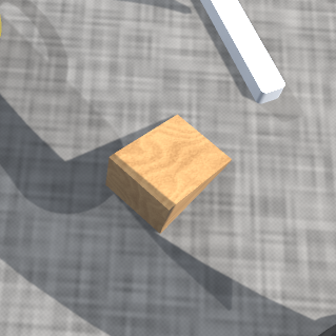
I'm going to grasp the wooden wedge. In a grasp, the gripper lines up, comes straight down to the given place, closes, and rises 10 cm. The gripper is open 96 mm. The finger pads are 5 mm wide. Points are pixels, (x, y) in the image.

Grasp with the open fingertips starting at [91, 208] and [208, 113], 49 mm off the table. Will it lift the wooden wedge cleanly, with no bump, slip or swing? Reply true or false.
false
